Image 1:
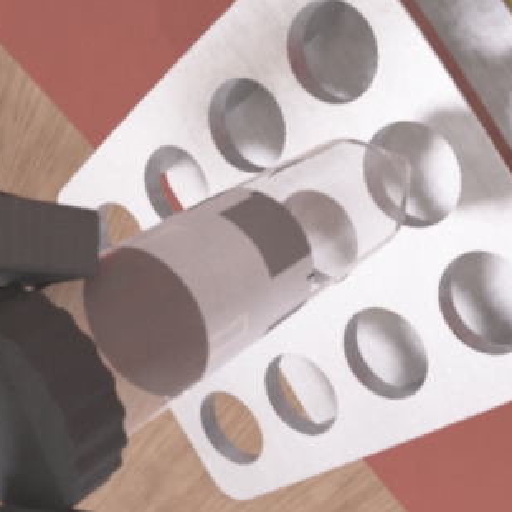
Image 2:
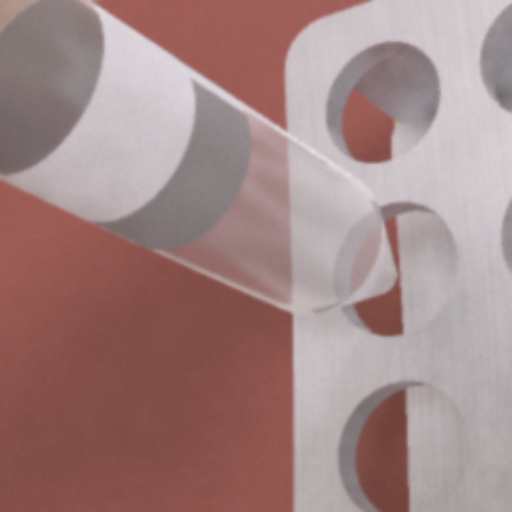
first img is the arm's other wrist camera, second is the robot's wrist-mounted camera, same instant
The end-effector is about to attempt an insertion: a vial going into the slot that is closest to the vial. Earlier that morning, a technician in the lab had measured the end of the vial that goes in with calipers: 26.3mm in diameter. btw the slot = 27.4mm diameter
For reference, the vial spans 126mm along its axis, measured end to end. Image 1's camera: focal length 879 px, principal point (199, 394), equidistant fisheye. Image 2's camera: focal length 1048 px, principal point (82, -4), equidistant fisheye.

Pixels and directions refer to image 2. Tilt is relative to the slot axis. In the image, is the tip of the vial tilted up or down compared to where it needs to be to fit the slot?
down
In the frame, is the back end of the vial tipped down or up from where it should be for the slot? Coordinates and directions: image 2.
up
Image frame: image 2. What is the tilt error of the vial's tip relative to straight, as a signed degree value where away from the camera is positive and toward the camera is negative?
-4°
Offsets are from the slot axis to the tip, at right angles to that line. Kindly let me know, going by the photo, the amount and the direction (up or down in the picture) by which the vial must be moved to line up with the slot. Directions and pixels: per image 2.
Up, 3 mm
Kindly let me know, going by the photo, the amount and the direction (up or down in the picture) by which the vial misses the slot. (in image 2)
Down, 3 mm
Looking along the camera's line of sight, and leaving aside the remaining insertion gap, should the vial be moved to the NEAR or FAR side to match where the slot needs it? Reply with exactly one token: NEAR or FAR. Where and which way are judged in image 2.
FAR
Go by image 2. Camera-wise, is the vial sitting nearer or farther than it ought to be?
nearer
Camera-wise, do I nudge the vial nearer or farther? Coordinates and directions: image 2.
farther
